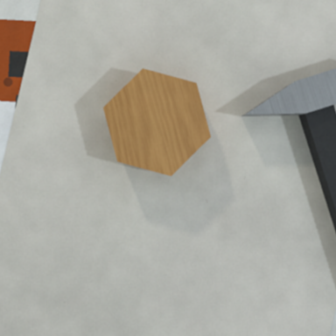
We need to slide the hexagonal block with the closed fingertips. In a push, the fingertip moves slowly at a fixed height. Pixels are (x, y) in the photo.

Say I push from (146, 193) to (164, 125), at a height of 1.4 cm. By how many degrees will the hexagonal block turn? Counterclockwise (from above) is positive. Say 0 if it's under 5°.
6
